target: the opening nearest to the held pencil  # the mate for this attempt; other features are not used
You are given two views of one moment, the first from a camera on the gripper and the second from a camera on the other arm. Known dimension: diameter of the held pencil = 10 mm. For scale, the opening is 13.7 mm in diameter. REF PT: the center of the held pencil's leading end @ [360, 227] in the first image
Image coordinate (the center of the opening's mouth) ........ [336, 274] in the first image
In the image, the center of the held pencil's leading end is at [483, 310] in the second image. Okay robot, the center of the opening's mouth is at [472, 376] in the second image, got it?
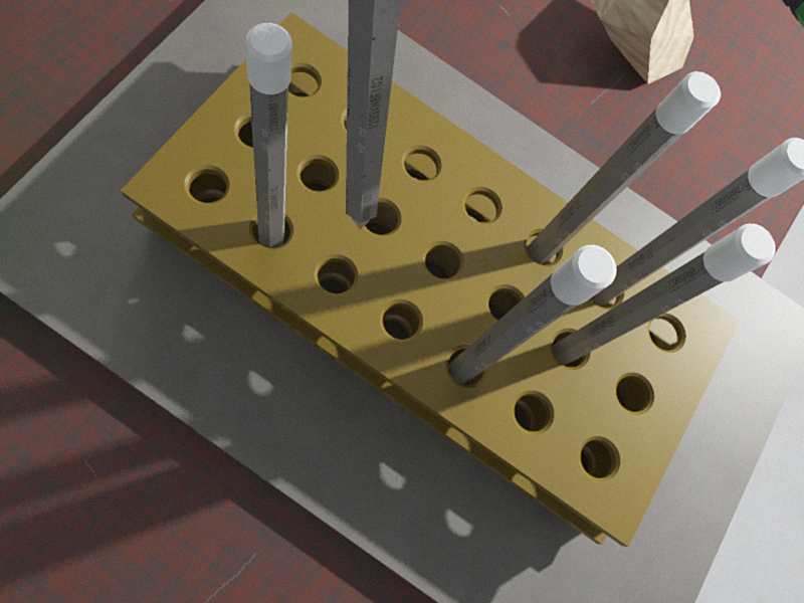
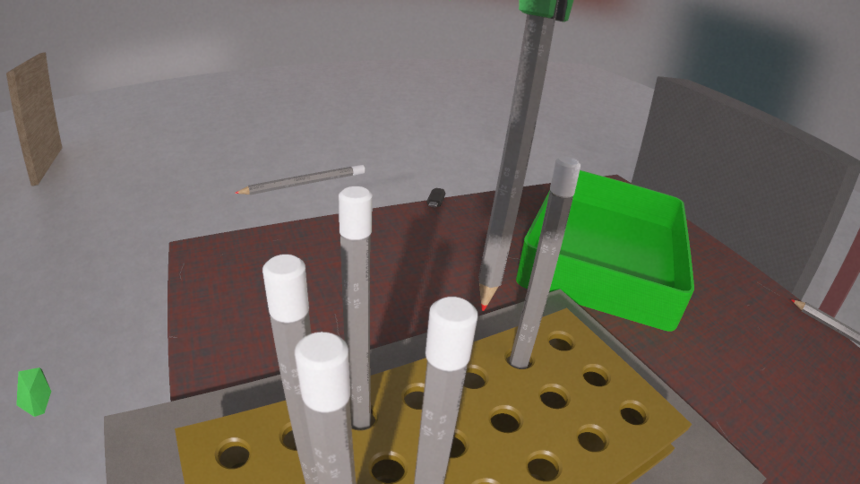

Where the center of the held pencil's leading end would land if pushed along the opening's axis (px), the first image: [346, 275]
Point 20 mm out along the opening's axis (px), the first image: [341, 255]
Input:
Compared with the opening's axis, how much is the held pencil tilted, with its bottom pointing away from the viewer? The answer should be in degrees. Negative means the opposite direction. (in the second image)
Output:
-5
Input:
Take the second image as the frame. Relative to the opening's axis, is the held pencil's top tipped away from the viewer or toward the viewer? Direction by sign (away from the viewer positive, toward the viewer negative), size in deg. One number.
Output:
5
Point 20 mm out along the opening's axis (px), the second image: [478, 347]
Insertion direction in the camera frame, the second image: [-0.08, 0.85, 0.53]
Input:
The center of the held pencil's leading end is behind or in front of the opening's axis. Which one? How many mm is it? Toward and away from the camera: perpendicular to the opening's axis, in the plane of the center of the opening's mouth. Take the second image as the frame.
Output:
3.4 mm in front
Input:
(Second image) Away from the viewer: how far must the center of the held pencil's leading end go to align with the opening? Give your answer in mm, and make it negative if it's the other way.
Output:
3.4
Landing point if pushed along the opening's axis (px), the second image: [469, 381]
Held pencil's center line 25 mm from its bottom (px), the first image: [362, 189]
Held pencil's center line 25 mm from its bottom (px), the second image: [494, 258]
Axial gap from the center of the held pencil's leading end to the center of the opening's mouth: 44.6 mm
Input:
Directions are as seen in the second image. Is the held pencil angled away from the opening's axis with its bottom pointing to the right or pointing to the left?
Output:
Left
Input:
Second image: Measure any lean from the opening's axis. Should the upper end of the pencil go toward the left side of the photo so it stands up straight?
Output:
Yes
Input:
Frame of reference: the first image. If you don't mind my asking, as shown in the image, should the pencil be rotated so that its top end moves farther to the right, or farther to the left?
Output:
Its top end should move 5° farther to the right.
